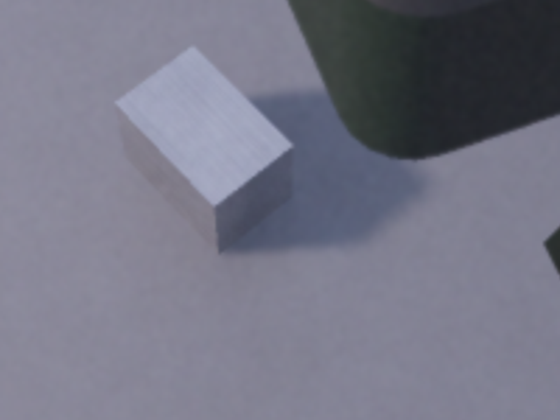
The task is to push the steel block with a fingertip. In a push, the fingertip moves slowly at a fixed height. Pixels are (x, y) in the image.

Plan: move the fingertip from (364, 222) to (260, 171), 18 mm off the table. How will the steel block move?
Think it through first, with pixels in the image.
In the image, it goes mostly left.
The center of mass is at (205, 151). Projected to the push's height, it's at (205, 143).
The push's line passes through the center of mass.
Pushing left, through the center of mass, slides it with almost no turn.
Answer: It slides along with almost no turn.
